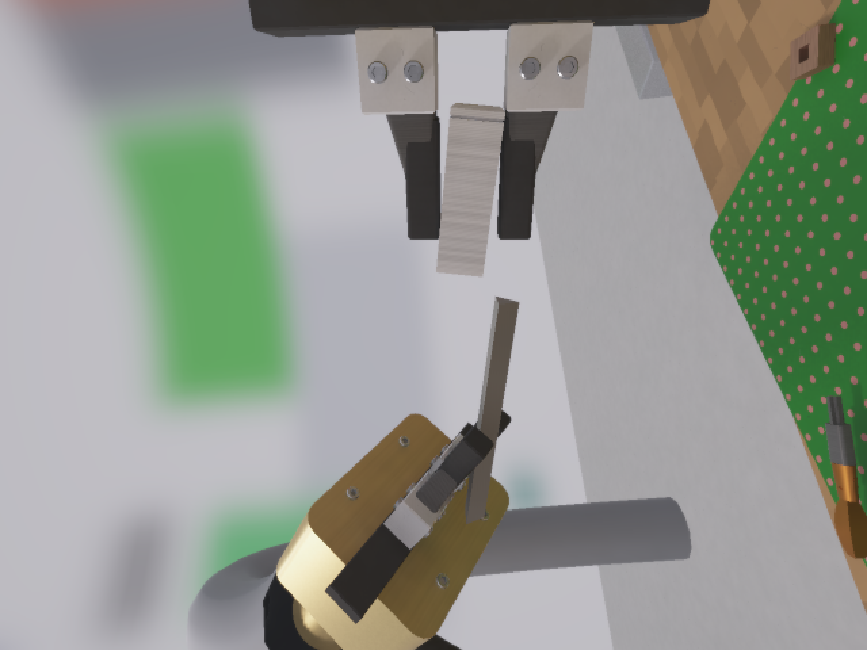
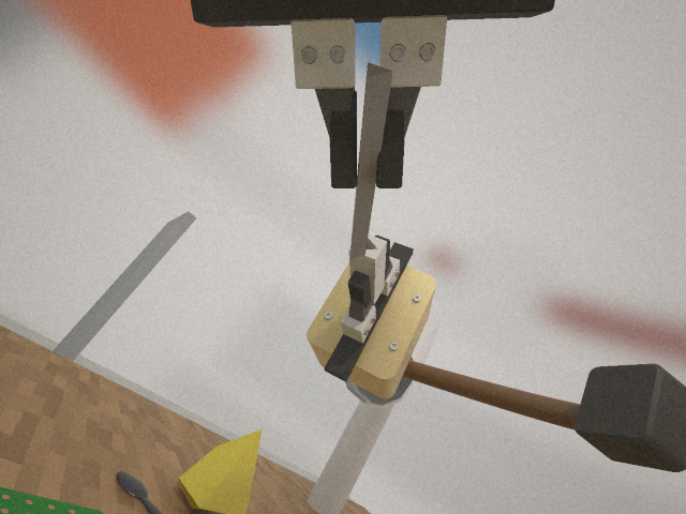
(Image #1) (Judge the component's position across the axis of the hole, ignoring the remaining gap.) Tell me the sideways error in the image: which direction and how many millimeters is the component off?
Right, 13.9 mm

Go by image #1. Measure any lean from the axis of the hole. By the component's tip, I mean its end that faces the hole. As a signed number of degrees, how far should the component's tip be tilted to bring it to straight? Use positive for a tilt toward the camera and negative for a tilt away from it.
+5.9°

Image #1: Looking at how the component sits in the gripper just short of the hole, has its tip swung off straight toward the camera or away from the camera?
Its tip has swung 5.9° away from the camera.
